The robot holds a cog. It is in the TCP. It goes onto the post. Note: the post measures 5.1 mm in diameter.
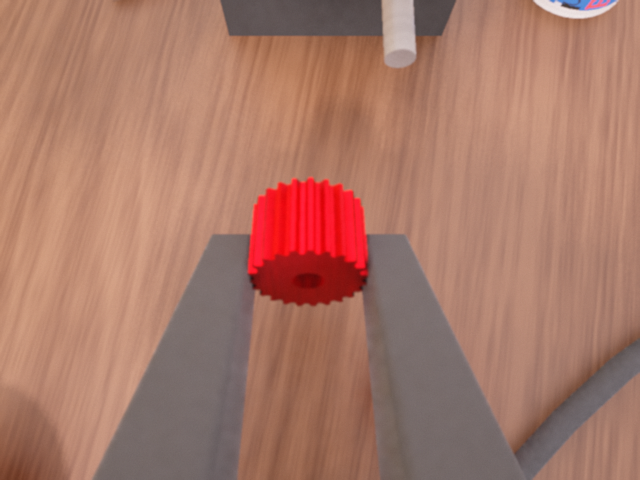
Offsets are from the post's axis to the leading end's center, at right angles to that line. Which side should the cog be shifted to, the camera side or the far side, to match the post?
The camera side, 9.4 mm.
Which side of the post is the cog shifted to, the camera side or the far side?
The far side, 9.4 mm.
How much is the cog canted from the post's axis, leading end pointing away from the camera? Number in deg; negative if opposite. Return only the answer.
19.7
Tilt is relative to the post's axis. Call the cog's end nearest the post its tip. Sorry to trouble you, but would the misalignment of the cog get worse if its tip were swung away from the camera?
Yes
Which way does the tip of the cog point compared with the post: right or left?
Left
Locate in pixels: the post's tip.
[400, 58]
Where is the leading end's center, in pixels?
[308, 213]
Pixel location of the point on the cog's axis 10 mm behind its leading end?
[308, 263]
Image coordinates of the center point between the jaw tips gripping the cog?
[308, 253]
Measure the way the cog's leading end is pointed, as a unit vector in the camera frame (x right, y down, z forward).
[0.00, -0.84, 0.54]
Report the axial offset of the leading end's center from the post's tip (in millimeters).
22.9 mm
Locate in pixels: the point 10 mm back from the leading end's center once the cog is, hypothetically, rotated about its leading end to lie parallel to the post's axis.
[308, 270]
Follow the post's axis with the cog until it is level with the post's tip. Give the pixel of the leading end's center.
[308, 94]
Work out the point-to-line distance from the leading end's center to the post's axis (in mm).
18.4 mm
